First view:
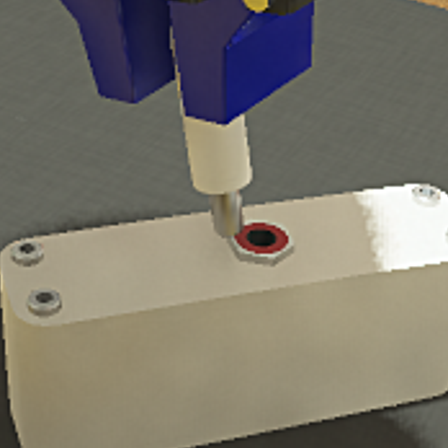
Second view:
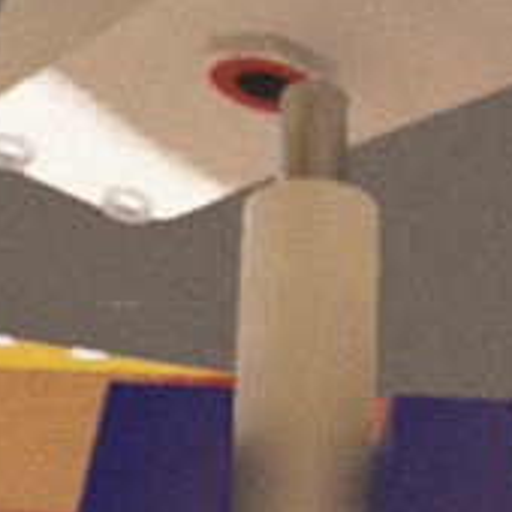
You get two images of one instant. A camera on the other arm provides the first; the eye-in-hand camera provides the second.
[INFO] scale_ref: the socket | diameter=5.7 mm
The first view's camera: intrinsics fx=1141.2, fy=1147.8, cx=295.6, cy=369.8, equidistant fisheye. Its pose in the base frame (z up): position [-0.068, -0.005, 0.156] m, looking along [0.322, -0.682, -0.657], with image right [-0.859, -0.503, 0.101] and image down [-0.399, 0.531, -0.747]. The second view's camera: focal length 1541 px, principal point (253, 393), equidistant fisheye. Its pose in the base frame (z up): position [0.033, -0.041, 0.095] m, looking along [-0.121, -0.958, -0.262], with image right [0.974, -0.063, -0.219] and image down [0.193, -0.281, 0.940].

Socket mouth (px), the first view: (261, 238)
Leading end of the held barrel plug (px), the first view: (229, 231)
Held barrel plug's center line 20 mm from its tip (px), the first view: (215, 133)
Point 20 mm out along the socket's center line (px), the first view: (271, 143)
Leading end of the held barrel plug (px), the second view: (315, 90)
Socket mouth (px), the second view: (266, 86)
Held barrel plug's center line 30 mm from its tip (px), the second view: (303, 442)
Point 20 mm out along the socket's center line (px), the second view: (212, 305)
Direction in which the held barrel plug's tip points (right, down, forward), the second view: [0.04, -0.94, 0.34]
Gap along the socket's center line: 2 mm
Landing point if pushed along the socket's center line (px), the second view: (318, 74)
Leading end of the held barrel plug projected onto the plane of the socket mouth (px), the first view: (229, 238)
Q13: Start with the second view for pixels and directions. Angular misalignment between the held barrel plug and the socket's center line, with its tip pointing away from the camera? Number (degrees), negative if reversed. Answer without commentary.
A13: 5
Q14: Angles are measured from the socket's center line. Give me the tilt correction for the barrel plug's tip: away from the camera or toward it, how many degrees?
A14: Toward the camera, 5°
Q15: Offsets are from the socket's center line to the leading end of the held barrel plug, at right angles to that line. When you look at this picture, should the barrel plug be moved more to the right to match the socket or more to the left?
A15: left
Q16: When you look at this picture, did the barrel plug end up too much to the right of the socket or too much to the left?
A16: right
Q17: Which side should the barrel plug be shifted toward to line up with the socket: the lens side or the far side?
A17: the far side
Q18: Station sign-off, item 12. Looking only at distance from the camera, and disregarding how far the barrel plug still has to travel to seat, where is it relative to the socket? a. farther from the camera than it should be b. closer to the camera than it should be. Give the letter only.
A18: b
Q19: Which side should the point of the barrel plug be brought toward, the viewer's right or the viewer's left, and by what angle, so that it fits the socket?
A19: The viewer's right, 10°
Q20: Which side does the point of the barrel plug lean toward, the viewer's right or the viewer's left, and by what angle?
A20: The viewer's left, 10°
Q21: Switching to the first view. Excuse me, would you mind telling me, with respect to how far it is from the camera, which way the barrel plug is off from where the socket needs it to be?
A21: Too near the camera
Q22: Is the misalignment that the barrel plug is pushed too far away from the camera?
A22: No
